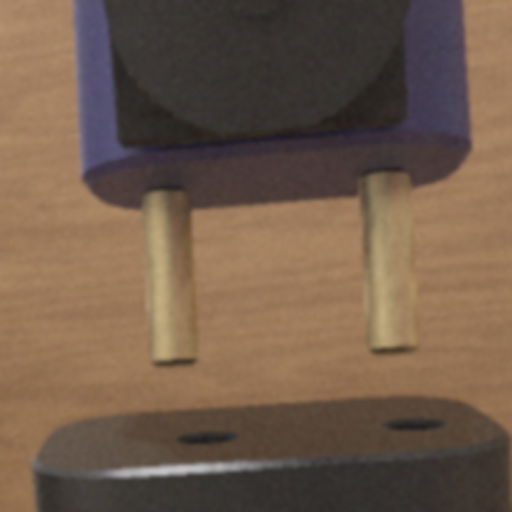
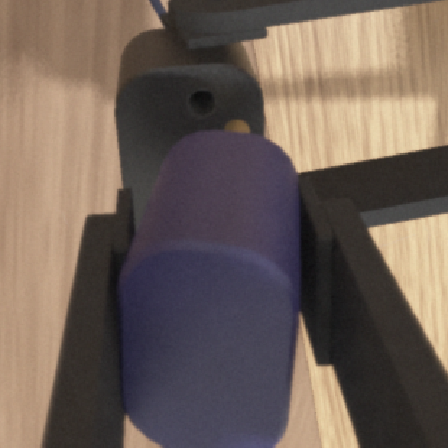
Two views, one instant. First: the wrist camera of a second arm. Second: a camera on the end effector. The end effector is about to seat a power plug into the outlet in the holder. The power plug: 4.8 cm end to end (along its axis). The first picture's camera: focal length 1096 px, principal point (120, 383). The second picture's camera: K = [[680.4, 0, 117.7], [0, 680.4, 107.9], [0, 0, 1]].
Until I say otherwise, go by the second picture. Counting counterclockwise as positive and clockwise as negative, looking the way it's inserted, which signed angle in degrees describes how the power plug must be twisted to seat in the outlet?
5°

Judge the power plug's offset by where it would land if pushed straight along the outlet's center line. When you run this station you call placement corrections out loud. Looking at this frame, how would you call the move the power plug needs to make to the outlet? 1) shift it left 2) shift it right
1

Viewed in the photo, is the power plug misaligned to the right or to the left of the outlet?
Right

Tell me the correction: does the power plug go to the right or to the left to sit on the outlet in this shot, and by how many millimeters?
To the left, 4.5 millimeters

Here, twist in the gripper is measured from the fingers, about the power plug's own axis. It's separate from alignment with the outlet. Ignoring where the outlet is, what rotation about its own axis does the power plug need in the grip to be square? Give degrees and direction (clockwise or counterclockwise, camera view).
5° counterclockwise

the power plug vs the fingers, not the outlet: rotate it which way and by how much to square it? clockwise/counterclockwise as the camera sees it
counterclockwise, 5°

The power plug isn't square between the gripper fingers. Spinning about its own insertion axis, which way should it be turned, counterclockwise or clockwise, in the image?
counterclockwise

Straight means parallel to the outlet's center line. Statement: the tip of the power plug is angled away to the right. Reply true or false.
true

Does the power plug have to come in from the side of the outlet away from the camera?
Yes
